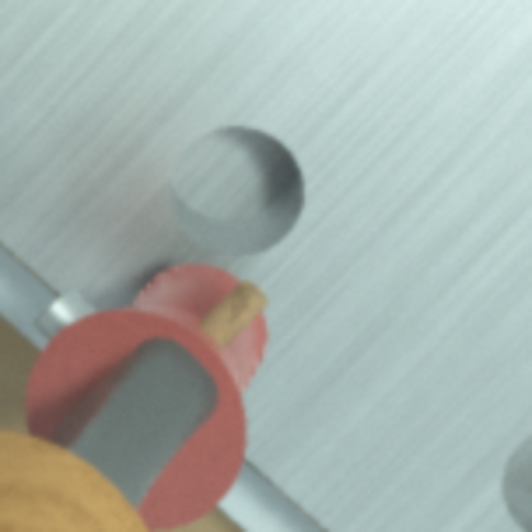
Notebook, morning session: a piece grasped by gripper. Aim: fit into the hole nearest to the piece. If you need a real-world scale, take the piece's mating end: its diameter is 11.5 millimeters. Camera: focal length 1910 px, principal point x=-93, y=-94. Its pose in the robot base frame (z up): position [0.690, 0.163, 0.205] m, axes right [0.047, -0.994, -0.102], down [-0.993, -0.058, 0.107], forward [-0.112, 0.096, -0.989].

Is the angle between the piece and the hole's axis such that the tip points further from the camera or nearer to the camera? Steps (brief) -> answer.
Tip at x=201, y=327
30 mm back along its center line: x=112, y=449
If it were straight, that would be at x=223, y=465
The difference has a component of 28.7 px nearer to the camera
At about 13.65 px/mm, that's 28.7 / 13.65 = 2.1 mm
Its rear end leans asin(2.1 / 30) = 4° that way, so its tip points further from the camera
So: further
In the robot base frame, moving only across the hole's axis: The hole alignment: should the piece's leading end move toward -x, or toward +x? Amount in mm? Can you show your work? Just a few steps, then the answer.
Move to the right ≈ 5.4 mm, along [0.26, -0.97, 0.00]
Move further from the camera ≈ -9.2 mm, along [-0.97, -0.26, 0.00]
x: 5.4 × 0.26 + -9.2 × -0.97 = 10.3 mm
So: +x, 10.3 mm
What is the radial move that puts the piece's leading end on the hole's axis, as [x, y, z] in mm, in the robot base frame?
[10.3, -2.9, 0.0]
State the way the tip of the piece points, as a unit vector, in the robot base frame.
[0.00, -0.26, -0.97]
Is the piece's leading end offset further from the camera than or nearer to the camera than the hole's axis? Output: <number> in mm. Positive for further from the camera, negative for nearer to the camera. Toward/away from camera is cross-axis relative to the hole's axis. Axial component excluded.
9.2
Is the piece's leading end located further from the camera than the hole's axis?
yes
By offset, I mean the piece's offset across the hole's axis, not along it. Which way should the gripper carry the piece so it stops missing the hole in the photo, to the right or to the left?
It should carry it to the right.
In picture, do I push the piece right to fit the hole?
Yes
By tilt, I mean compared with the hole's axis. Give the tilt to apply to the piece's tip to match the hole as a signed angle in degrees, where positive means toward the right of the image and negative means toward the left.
-14°
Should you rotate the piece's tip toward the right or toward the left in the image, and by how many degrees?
Toward the left, 14°
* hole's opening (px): x=237, y=191
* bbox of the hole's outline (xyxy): [170, 126, 304, 256]
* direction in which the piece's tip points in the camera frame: [0.36, -0.09, 0.93]
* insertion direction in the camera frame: [0.10, -0.11, 0.99]
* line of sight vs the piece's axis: 21 deg
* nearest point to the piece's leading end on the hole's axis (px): x=243, y=214
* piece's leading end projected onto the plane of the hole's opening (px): x=197, y=300
